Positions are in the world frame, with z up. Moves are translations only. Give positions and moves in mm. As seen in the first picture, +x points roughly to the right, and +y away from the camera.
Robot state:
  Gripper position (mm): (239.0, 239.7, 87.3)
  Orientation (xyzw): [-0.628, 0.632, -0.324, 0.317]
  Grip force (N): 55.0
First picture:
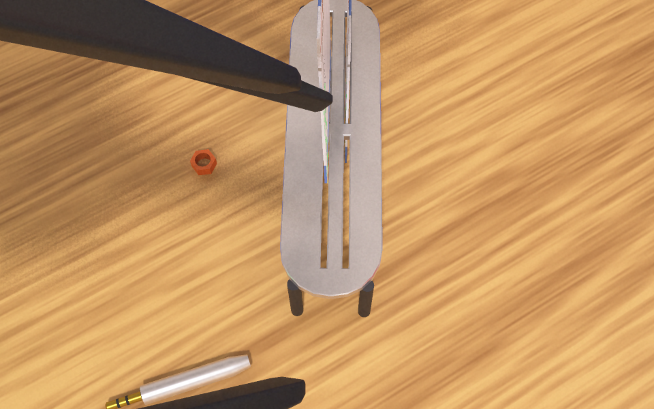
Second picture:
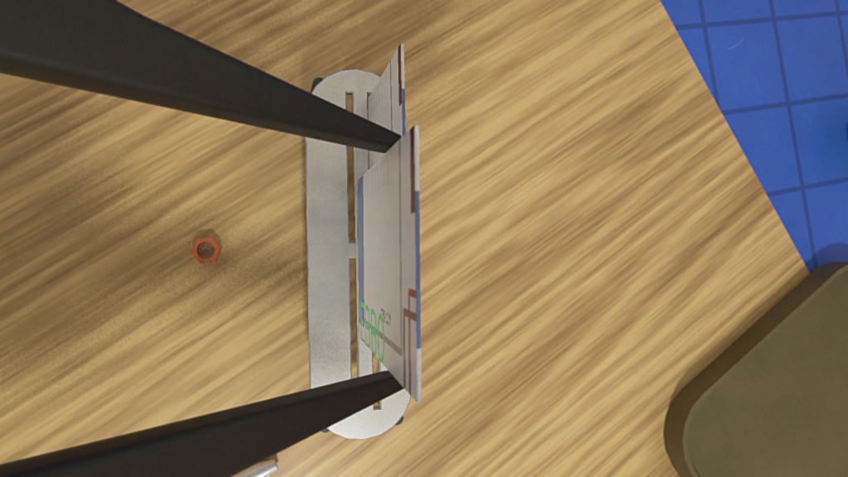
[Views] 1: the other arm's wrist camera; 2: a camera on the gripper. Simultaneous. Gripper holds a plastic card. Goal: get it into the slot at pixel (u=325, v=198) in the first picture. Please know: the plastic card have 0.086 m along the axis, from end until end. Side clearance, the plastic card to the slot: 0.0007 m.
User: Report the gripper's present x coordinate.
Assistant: 239.0 mm
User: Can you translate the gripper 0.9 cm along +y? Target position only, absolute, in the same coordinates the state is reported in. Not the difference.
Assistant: (239.0, 248.7, 87.3)
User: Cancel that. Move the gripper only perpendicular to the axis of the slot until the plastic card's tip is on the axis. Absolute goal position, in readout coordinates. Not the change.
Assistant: (238.4, 212.2, 87.3)
